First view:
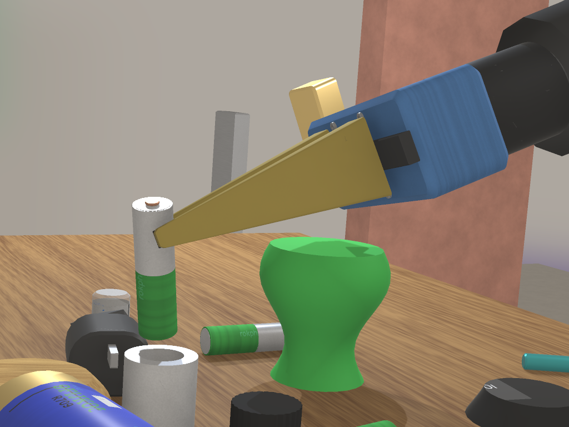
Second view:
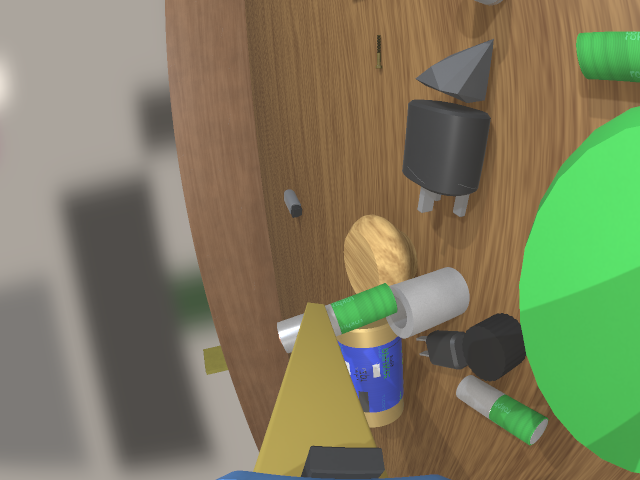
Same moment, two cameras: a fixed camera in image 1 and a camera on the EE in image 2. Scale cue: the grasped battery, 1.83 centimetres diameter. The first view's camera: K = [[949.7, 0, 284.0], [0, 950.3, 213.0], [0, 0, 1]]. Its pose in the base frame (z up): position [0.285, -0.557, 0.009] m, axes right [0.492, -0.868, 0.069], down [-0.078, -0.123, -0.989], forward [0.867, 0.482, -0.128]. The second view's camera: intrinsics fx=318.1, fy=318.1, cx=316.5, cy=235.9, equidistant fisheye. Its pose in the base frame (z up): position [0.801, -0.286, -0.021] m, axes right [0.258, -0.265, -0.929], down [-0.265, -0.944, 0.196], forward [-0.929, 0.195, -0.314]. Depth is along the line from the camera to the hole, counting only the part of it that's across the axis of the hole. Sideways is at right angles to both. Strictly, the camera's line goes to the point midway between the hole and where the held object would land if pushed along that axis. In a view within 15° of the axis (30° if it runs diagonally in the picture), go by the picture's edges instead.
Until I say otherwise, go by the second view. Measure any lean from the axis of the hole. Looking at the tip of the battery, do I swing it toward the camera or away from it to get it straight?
Away
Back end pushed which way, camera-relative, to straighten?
Toward the camera.
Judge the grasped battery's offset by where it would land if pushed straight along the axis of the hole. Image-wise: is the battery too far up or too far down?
Too far up
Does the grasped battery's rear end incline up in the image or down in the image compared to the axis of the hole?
Down
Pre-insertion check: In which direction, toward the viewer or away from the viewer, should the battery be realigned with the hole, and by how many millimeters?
Away from the viewer, 11.5 mm
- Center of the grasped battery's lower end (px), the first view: (158, 331)
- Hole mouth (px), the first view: (161, 354)
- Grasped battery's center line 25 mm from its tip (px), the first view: (155, 284)
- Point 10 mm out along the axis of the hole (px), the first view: (162, 333)
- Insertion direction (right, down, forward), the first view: [-0.07, 0.99, 0.13]
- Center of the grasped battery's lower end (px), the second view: (390, 297)
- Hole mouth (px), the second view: (397, 312)
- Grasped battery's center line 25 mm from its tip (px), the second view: (350, 313)
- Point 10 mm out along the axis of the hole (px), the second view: (383, 317)
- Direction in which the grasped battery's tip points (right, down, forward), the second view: [0.94, -0.33, 0.08]
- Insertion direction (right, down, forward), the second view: [0.93, -0.20, 0.31]
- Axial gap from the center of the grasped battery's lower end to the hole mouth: 7.1 mm
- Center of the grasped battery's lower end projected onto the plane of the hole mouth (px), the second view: (401, 294)
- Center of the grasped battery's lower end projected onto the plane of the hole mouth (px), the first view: (157, 345)
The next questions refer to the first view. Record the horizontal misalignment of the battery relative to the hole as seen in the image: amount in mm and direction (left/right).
2.1 mm left
